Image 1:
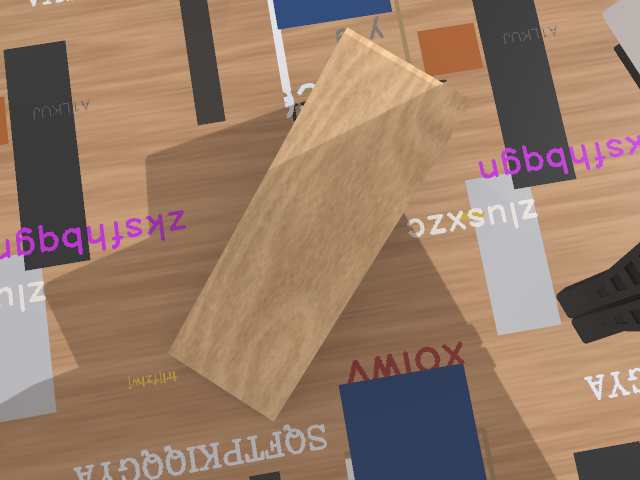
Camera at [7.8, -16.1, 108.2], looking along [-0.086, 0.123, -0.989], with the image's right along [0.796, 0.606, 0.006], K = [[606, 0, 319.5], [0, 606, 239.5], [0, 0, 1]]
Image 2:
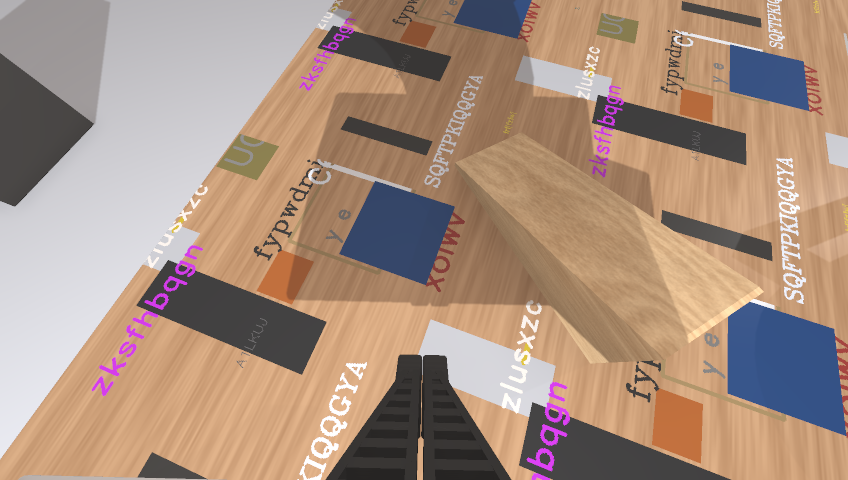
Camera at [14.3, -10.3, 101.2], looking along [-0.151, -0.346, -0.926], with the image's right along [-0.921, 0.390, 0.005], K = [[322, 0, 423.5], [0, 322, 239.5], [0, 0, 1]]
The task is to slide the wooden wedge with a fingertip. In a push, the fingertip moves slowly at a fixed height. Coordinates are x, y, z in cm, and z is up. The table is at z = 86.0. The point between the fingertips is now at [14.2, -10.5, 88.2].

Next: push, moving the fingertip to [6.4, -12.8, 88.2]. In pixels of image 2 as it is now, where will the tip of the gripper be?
[566, 240]

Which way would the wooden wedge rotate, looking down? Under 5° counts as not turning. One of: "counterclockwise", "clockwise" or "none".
clockwise
